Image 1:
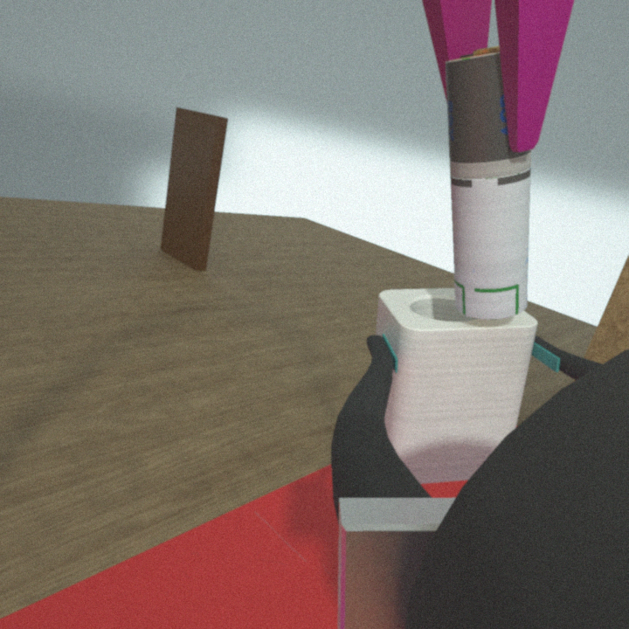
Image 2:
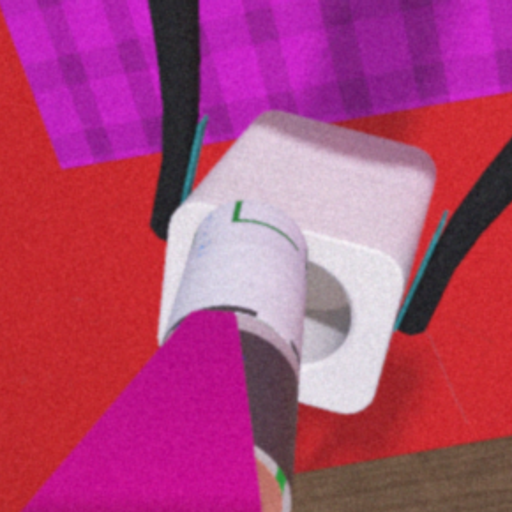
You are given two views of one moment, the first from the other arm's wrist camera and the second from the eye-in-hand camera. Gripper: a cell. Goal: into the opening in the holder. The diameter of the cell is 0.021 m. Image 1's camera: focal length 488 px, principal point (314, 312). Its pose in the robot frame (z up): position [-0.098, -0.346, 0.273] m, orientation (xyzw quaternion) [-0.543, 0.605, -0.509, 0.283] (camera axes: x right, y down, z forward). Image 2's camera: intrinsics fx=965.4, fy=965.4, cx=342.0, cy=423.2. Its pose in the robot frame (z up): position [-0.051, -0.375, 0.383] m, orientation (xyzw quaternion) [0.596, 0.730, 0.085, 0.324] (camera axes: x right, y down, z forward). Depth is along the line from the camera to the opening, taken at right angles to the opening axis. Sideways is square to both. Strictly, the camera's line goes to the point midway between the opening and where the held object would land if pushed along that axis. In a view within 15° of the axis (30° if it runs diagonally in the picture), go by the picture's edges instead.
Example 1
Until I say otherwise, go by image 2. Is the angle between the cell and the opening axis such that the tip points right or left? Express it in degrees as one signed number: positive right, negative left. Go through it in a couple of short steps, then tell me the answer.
Tip at (250, 254)
20 mm back along its center line: (240, 306)
If it were straight, that would be at (218, 304)
The difference has a component of 20.7 px right
At about 6.19 px/mm, that's 20.7 / 6.19 = 3.3 mm
Its rear end leans asin(3.3 / 20) = 9° that way, so its tip points left
Answer: -9
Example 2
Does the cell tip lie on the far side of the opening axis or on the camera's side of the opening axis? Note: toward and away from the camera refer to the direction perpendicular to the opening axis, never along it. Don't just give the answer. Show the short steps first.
Image 2: tip at (250, 254), opening at (292, 315)
Image 1: tip at (490, 304), opening at (444, 307)
Let g be the gap along the axis, d the offset away from image 2's camera, and s the offset to the right in image 2
s ≈ -12.3 mm
In image 2 it looks -6.6 mm out along the axis: 0.51 g + 0.86 d + 0.05 s = -6.6
In image 1 it looks 2.4 mm out along the axis: 0.94 g + 0.34 d - 0.05 s = 2.4
Solving: g = 5.6 mm, d = -10.3 mm
Answer: camera's side
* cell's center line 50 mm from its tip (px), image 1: (489, 136)
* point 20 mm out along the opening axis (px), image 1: (452, 249)
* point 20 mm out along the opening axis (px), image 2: (266, 368)
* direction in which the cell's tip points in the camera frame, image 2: [0.00, -0.57, 0.82]
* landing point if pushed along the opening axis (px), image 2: (258, 241)
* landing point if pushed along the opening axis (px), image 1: (487, 322)
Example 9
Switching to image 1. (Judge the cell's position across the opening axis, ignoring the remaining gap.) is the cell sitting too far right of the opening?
yes
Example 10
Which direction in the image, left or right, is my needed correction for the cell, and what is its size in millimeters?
Left, 13.9 mm
